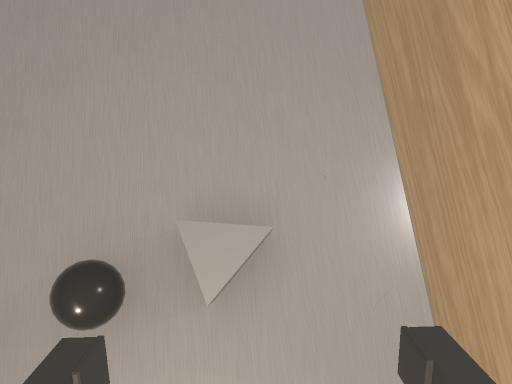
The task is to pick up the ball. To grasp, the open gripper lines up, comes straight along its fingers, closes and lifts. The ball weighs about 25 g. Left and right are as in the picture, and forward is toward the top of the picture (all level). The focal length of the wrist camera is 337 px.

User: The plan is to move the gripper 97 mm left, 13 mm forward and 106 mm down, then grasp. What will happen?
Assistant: It's held firmly, and lifts cleanly.

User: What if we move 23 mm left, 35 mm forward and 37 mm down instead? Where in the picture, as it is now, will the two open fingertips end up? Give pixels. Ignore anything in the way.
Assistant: (97, 254) and (305, 248)

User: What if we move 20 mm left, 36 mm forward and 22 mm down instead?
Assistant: (90, 248) and (319, 242)

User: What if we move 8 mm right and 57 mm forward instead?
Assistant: (145, 185) and (404, 179)

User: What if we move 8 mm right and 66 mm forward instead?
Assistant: (148, 160) and (401, 154)

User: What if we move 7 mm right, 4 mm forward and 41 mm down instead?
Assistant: (164, 325) and (374, 318)

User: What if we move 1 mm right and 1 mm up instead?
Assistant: (109, 359) and (402, 350)
